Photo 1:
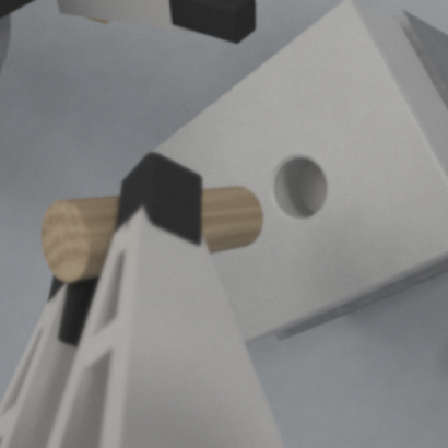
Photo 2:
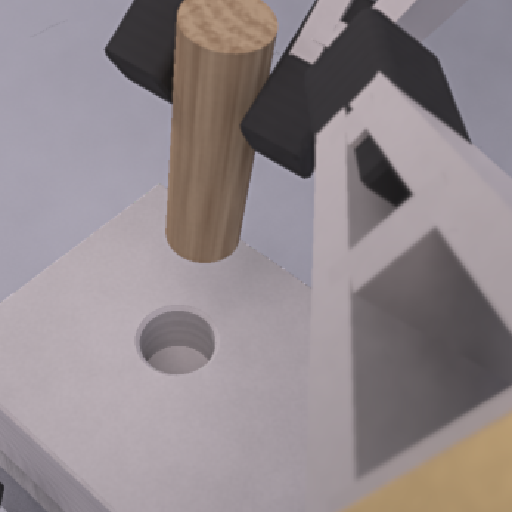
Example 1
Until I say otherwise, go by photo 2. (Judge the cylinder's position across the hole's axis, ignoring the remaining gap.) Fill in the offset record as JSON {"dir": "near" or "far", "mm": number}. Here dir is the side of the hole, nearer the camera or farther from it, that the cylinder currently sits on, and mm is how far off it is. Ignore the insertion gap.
{"dir": "far", "mm": 3.5}

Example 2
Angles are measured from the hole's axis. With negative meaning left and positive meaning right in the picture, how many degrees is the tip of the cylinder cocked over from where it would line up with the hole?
-3°

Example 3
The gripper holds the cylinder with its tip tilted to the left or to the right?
The tip is tilted to the left.

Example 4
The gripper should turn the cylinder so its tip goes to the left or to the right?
So the tip goes to the right.

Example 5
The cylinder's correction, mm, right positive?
-4.0 mm

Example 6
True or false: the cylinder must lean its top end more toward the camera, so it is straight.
False

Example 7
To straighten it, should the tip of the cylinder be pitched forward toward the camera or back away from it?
The tip should be pitched forward toward the camera.

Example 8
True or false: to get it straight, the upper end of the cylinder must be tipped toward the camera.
False
